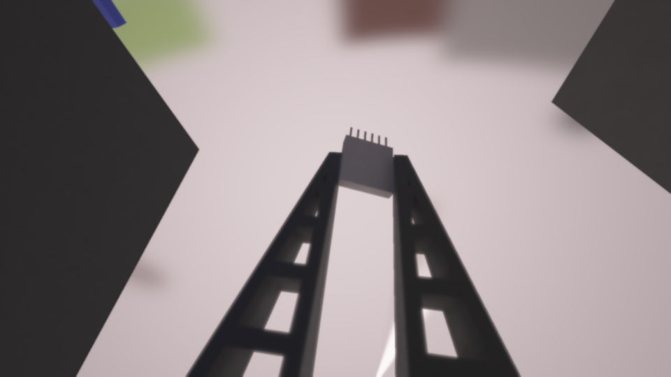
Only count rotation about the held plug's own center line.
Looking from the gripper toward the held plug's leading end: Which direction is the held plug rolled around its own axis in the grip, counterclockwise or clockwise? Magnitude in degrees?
17.9° clockwise
